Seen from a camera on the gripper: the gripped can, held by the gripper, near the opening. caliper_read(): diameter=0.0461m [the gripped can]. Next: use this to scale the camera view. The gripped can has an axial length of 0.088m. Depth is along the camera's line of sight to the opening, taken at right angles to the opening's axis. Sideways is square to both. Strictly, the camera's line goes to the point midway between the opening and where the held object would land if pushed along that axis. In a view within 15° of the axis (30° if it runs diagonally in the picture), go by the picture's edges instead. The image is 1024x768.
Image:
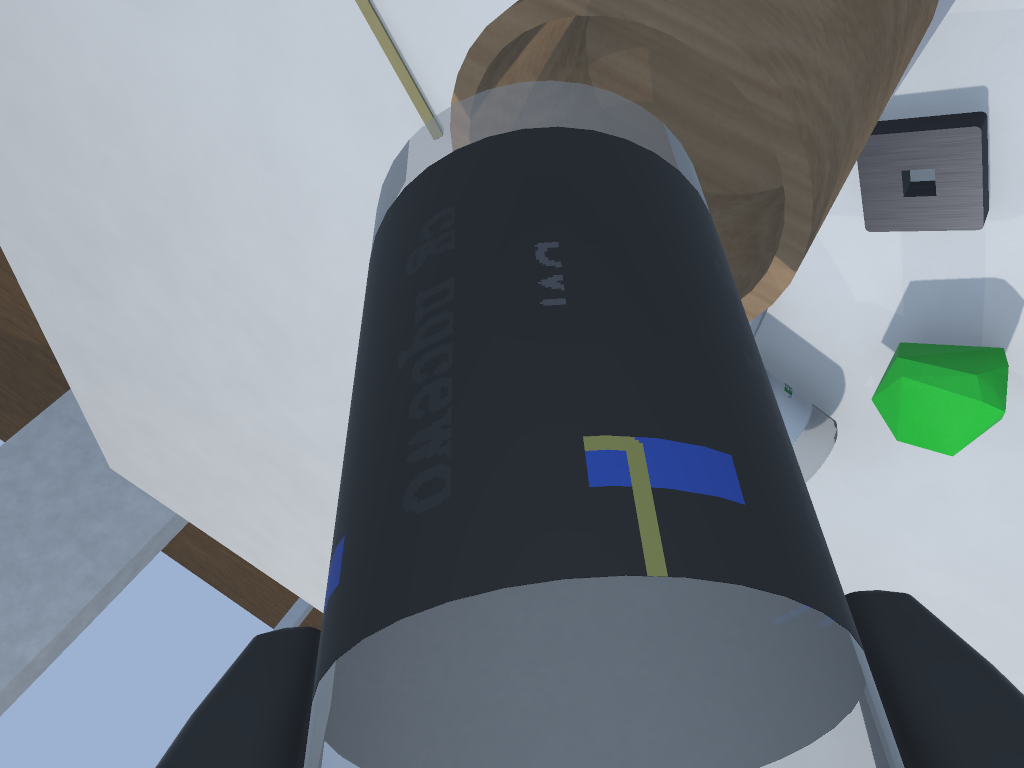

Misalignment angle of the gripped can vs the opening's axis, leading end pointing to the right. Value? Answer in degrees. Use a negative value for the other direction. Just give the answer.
-26
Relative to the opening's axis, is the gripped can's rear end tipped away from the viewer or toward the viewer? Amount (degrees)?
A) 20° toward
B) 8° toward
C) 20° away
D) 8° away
A
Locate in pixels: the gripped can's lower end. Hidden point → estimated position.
(538, 226)
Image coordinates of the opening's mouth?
(613, 189)
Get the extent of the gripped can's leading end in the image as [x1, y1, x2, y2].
[391, 88, 684, 333]
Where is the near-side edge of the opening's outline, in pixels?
(720, 70)
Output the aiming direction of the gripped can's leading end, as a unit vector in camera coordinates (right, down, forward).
[-0.04, -0.72, 0.69]
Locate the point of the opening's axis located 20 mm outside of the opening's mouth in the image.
(550, 265)
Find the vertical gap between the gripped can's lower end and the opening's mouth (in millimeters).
13.7 mm
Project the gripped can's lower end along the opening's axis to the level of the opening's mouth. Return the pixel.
(582, 177)
